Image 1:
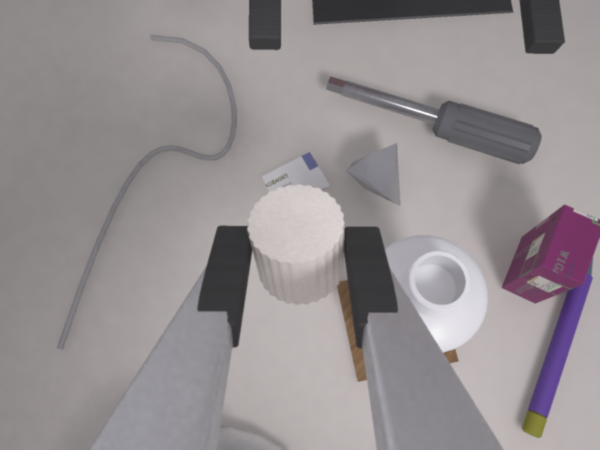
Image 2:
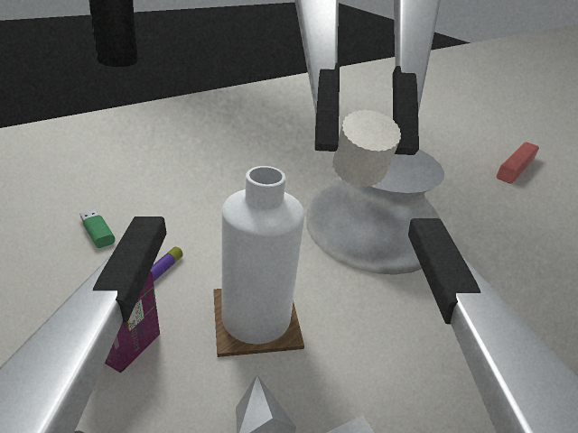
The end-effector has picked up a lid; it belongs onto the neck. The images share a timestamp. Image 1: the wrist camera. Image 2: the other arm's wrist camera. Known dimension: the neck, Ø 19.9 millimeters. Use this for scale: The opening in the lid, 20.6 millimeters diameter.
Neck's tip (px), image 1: [440, 279]
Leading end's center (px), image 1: [300, 266]
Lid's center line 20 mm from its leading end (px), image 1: [296, 229]
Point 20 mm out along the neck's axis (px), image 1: [455, 265]
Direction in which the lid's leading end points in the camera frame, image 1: [0.06, 0.58, 0.81]
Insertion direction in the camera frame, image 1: [0.04, 0.31, 0.95]
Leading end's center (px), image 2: [359, 166]
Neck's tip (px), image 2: [265, 175]
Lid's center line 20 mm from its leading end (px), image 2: [369, 135]
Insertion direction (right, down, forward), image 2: [-0.09, 0.81, 0.59]
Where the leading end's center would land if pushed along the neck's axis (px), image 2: [355, 185]
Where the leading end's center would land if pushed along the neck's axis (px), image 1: [302, 274]
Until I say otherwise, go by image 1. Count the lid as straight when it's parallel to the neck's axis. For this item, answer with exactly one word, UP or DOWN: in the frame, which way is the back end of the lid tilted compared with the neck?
UP
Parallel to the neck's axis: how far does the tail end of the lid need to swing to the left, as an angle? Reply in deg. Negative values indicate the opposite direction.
-1
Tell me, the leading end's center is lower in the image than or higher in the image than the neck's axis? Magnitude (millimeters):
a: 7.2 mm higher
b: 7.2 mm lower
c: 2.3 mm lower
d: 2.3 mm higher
d
